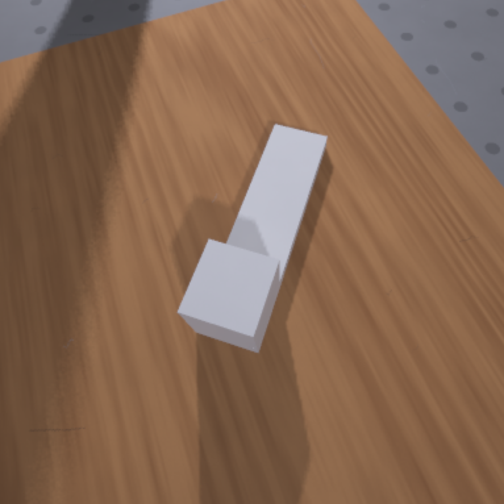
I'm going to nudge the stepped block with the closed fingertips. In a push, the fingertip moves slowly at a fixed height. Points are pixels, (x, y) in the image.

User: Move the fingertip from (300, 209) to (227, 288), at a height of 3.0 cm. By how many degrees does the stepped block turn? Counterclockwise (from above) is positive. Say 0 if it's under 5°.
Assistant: -11
